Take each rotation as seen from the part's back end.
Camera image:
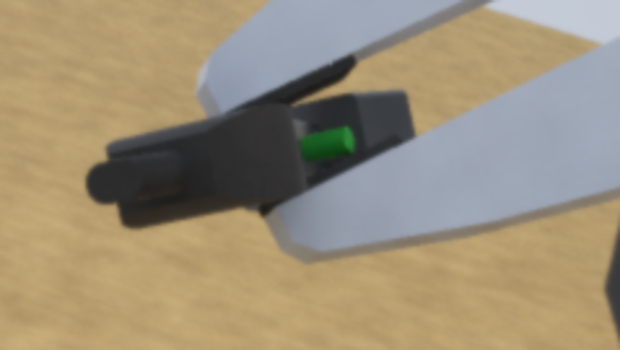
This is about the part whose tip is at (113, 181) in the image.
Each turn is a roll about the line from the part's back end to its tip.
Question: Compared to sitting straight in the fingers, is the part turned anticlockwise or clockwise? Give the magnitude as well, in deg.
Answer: Anticlockwise, 18.6 degrees

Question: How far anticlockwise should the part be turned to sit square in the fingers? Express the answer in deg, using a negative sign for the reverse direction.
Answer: -18.6
